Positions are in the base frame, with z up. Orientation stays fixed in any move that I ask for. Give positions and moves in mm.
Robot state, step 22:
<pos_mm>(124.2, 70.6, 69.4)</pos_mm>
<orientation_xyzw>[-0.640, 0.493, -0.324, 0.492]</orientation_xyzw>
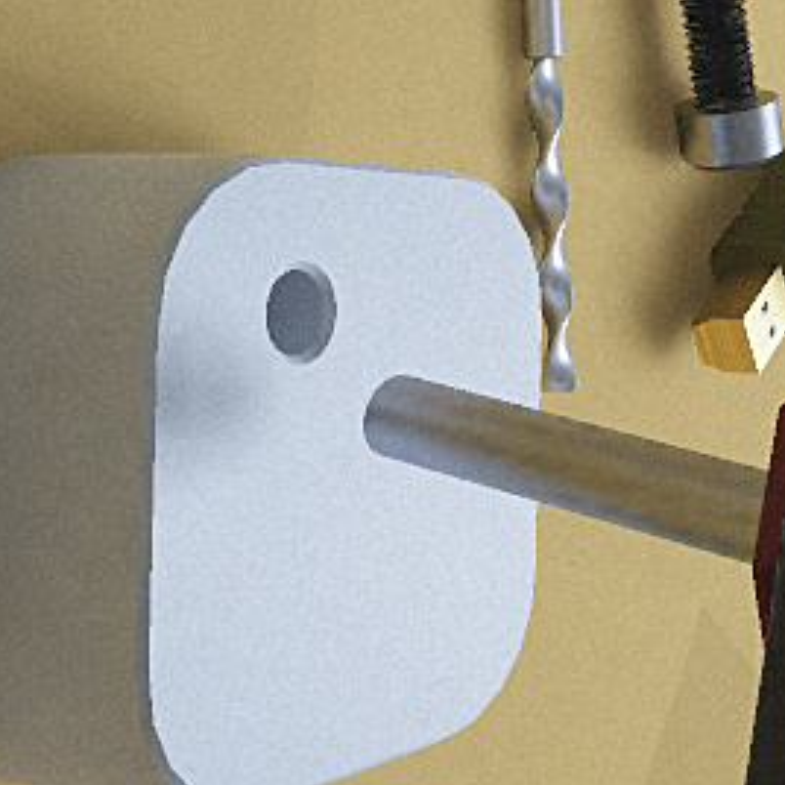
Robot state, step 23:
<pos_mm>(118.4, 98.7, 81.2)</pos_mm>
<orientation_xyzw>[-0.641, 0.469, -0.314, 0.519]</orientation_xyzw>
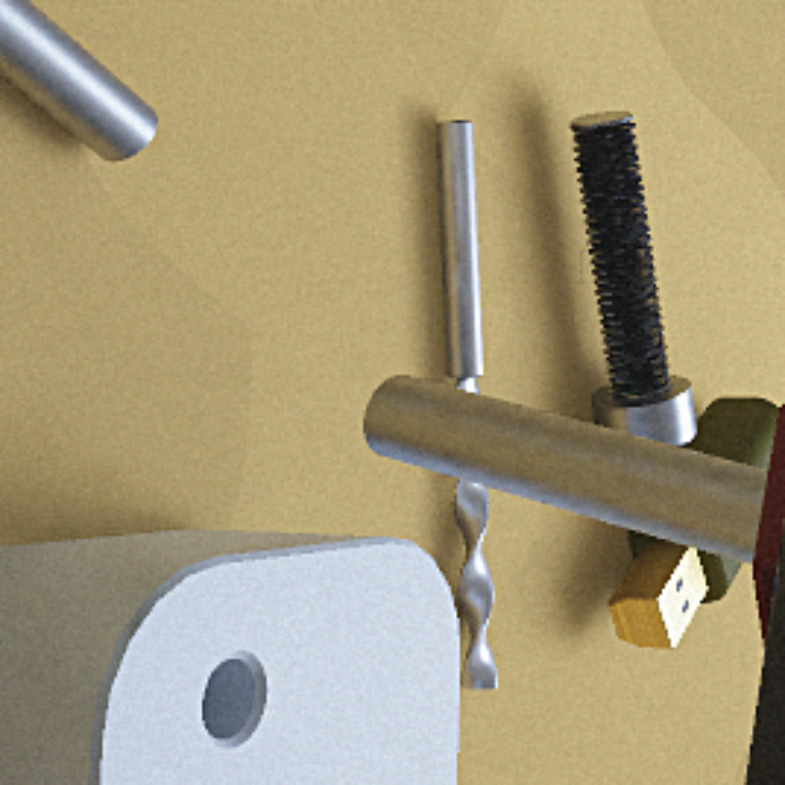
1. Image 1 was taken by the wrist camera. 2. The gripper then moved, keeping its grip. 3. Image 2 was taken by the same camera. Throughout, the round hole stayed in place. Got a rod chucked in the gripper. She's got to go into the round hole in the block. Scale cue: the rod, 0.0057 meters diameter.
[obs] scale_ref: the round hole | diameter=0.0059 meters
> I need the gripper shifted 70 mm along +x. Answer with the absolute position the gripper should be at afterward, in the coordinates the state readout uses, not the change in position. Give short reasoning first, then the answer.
Now at (118.4, 98.7, 81.2)
Move by (70.0, 0.0, 0.0)
x: 118.4 + 70.0 = 188.4
y: 98.7 + 0.0 = 98.7
z: 81.2 + 0.0 = 81.2
Final answer: (188.4, 98.7, 81.2)
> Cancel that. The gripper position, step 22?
(124.2, 70.6, 69.4)
